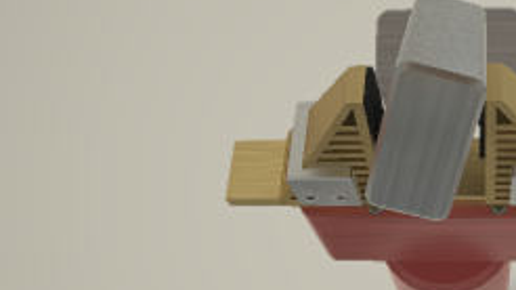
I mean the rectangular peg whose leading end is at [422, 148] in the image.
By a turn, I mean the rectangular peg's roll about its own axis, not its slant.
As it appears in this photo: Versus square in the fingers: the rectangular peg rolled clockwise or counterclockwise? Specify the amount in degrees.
16° clockwise
